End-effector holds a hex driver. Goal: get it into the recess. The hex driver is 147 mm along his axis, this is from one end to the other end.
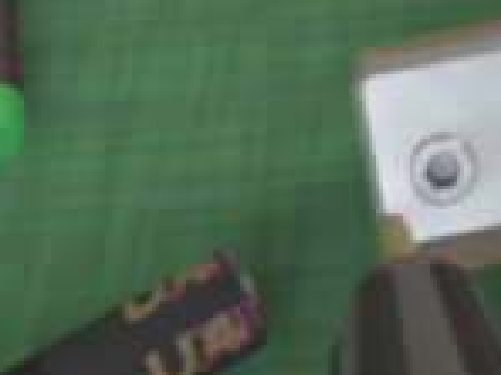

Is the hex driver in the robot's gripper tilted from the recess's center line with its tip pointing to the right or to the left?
Left

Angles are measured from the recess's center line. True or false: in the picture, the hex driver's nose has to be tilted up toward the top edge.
True

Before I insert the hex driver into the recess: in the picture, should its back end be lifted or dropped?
Dropped

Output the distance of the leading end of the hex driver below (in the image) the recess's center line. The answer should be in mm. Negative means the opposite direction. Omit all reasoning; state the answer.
5.0

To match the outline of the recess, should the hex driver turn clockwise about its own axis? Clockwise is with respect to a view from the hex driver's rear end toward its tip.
No

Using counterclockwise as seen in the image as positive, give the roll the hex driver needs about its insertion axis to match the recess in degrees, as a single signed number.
12.0
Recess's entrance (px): (442, 171)
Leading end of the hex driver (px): (392, 227)
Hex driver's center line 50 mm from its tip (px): (405, 287)
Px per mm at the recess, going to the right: 7.8
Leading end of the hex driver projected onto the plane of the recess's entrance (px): (396, 211)
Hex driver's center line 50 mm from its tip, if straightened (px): (361, 335)
